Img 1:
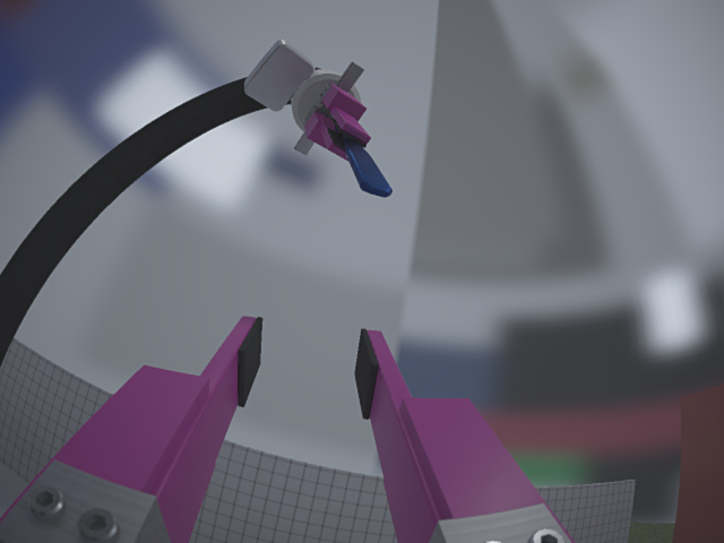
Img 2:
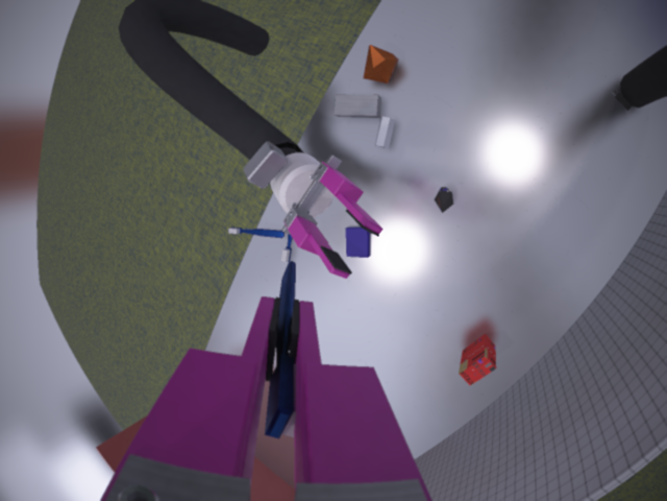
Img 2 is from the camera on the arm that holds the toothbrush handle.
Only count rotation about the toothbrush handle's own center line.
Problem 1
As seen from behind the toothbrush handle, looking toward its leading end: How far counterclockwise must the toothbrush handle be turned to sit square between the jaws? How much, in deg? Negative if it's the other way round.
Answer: +16
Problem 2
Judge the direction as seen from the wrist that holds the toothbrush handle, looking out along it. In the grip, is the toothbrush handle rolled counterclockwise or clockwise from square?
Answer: Clockwise
